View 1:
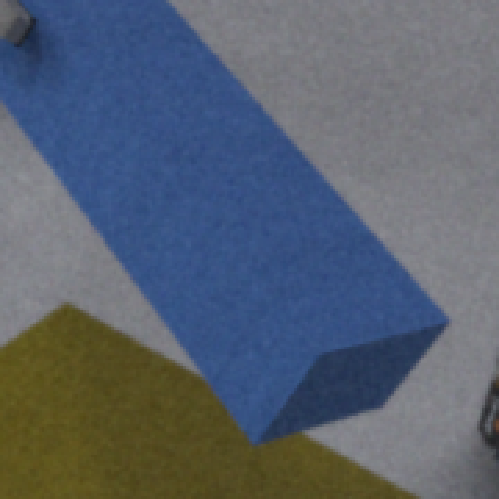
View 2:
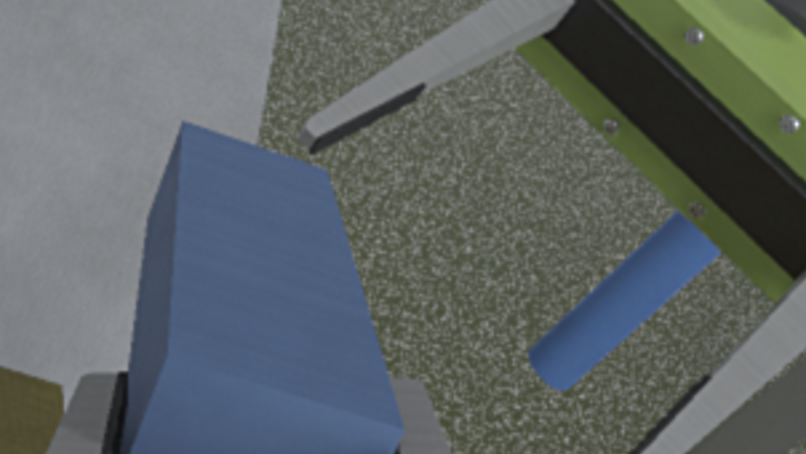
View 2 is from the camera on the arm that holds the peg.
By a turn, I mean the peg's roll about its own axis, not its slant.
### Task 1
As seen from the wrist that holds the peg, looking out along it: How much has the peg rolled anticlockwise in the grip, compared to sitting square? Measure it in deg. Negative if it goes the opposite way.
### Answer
-19

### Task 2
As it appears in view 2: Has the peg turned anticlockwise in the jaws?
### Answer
no

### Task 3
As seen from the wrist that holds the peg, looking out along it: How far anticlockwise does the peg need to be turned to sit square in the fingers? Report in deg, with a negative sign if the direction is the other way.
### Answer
19

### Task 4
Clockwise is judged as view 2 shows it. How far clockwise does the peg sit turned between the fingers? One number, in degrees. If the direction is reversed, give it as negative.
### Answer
19
